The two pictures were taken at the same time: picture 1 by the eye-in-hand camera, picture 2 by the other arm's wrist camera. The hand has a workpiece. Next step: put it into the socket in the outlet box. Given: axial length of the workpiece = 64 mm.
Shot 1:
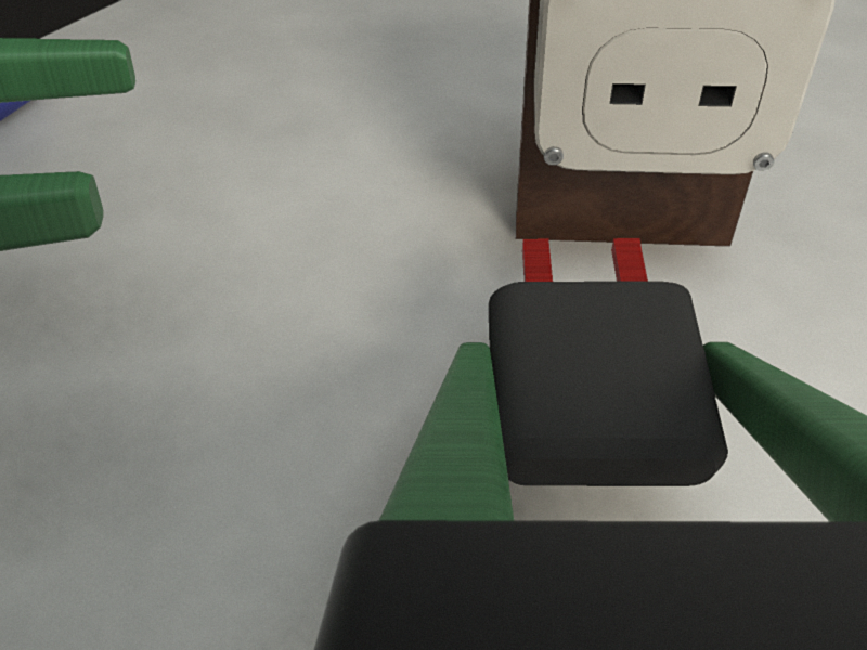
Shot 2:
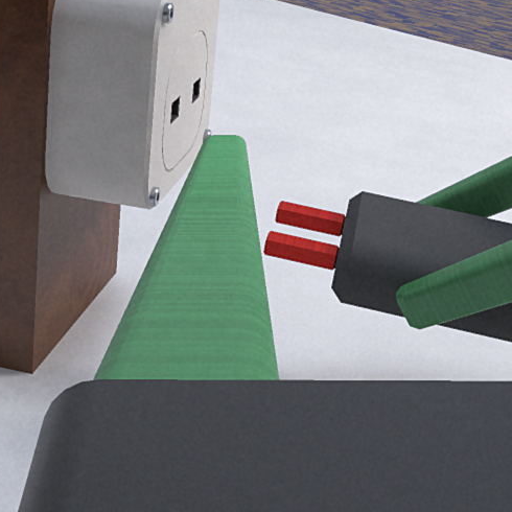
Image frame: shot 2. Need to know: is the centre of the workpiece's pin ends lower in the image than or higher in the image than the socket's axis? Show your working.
Tip at x=271, y=226, socket at x=186, y=99
Gap along the axis ≈ 30.3 mm
Pushed straight in, it lands at x=157, y=206
Its miss has a component of 109.7 px down in the image
Scale that way ≈ 3.76 px/mm
Offset = 109.7 / 3.76 = 29.2 mm
So: Lower
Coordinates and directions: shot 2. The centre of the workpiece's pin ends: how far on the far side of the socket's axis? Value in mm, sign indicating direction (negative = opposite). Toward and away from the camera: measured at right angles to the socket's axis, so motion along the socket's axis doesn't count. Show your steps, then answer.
Shot 2: tip at x=271, y=226, socket at x=186, y=99
Shot 1: tip at x=580, y=243, socket at x=672, y=95
Let g be the gap along the axis, d the offset away from shot 2's camera, and s the offset downward in shot 2
s ≈ 29.2 mm
In shot 2 it looks 26.2 mm out along the axis: 0.97 g + 0.23 d - 0.01 s = 26.2
In shot 1 it looks -28.4 mm across the axis (right is positive): 0.77 d - 0.64 s = -28.4
Solving: g = 30.3 mm, d = -12.6 mm
So: -12.6
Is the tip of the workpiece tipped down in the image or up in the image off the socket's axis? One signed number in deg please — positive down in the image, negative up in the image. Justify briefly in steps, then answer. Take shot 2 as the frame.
Tip at x=271, y=226
30 mm back along its center line: x=389, y=252
If it were straight, that would be at x=390, y=246
The difference has a component of 6.5 px down in the image
At about 4.03 px/mm, that's 6.5 / 4.03 = 1.6 mm
Its back end leans asin(1.6 / 30) = 3° that way, so its tip points up in the image
So: -3
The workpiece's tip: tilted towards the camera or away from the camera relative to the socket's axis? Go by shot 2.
Towards
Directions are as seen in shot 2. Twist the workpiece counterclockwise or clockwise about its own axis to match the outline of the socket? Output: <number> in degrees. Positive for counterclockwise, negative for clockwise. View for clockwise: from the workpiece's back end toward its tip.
0
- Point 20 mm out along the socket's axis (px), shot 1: x=682, y=140
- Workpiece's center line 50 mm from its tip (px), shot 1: x=602, y=413
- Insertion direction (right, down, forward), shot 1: [0.08, -0.72, 0.69]
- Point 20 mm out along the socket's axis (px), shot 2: x=258, y=110
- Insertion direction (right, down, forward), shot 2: [-0.96, -0.14, 0.24]
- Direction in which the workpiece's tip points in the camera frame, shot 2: [-0.97, -0.20, 0.16]
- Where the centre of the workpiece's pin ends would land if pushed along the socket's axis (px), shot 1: x=575, y=170
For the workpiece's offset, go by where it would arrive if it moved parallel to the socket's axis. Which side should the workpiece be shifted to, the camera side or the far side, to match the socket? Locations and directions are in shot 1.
The camera side, 17.5 mm.
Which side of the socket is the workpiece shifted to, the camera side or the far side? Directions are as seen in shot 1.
The far side, 17.5 mm.
